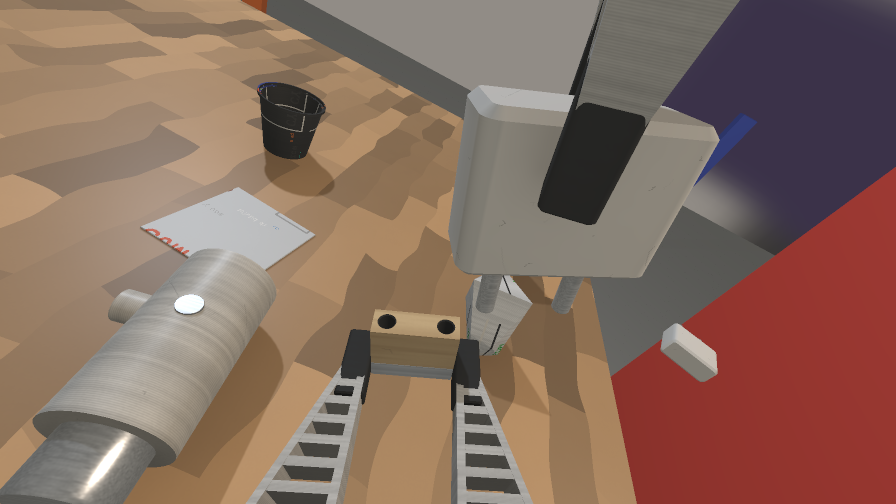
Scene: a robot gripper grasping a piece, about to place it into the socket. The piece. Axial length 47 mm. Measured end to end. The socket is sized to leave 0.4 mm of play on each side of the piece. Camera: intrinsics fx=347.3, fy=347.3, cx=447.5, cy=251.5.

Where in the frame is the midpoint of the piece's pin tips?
(522, 308)
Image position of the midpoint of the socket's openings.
(416, 324)
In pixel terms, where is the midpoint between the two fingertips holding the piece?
(573, 160)
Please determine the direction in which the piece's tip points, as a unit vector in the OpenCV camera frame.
[-0.12, 0.81, 0.58]
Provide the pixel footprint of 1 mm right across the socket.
3.1
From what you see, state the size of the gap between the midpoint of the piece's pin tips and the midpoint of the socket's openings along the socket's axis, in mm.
28.5
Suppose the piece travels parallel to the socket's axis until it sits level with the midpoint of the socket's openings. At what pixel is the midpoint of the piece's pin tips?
(497, 373)
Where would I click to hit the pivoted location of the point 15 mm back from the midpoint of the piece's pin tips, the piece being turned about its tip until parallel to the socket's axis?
(540, 262)
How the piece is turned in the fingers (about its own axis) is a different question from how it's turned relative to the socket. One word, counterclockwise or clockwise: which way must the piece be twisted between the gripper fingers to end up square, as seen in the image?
clockwise
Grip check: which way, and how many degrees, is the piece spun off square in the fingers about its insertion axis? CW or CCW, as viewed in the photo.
CCW 24°
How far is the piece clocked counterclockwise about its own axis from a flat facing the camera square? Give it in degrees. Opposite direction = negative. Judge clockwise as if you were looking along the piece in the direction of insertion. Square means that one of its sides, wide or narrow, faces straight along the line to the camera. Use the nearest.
29
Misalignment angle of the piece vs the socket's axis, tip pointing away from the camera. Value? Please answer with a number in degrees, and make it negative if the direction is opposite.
-4
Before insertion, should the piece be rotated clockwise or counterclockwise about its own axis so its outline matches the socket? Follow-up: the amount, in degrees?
6 deg clockwise
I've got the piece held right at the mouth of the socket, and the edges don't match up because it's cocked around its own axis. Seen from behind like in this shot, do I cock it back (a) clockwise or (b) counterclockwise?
a
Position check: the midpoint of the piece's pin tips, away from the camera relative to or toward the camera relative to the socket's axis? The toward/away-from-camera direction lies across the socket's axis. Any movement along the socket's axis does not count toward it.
toward
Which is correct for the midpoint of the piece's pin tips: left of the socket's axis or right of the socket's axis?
right
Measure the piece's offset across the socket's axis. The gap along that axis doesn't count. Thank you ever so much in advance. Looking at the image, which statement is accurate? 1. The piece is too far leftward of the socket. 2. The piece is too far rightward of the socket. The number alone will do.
2
